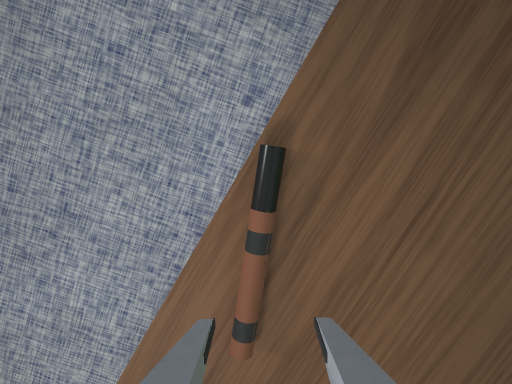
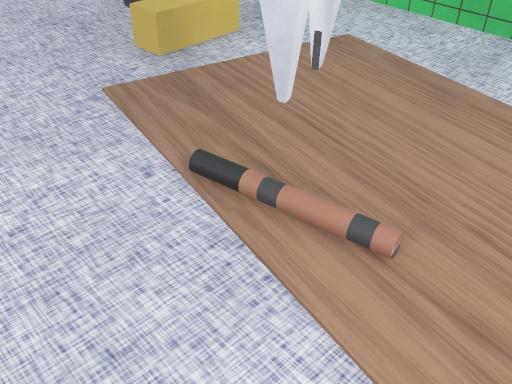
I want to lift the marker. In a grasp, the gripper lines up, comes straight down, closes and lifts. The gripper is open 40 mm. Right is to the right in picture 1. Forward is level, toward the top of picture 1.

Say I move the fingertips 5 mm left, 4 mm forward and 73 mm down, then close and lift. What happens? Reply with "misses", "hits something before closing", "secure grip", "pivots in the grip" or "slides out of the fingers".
secure grip

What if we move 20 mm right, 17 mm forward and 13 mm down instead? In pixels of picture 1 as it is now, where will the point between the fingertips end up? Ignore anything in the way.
[310, 269]
